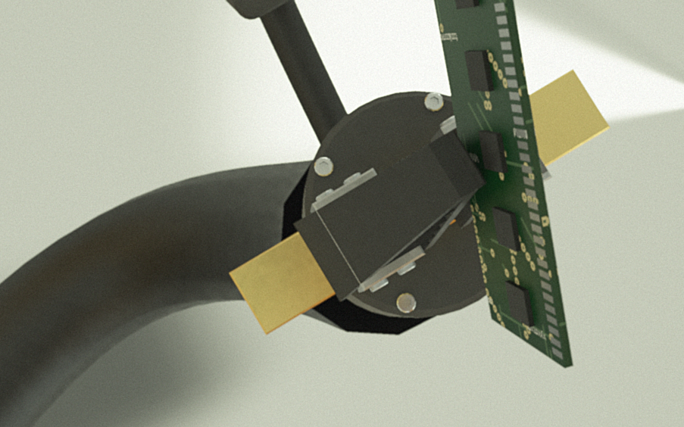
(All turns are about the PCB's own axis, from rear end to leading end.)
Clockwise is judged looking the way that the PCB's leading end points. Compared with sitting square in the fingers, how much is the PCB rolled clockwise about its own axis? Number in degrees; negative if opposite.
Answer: -17

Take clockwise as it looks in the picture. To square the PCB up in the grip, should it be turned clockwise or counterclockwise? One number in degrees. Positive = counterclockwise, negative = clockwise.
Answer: 17
